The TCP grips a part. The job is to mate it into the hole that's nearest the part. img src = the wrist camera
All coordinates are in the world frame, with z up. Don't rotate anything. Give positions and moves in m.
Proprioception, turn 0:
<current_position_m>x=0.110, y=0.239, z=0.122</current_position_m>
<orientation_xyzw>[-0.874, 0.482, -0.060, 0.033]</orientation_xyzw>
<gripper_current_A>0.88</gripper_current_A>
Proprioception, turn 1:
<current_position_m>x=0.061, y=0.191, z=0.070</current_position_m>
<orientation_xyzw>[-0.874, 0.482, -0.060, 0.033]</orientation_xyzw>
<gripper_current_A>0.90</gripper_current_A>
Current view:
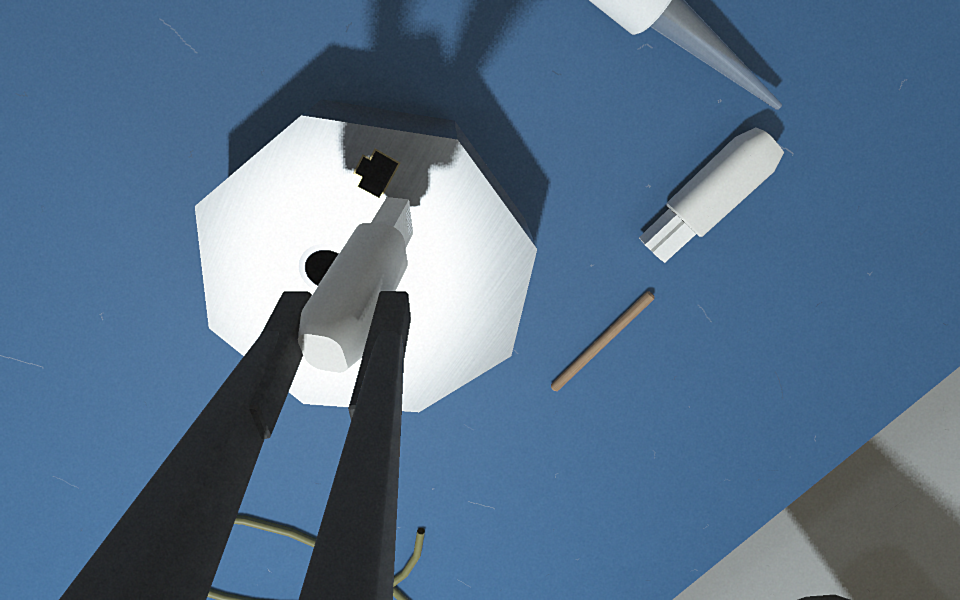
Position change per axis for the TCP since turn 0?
x=-0.049, y=-0.048, z=-0.052
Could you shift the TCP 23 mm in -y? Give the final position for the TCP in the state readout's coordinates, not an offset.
x=0.061, y=0.168, z=0.070
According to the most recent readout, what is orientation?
[-0.874, 0.482, -0.060, 0.033]
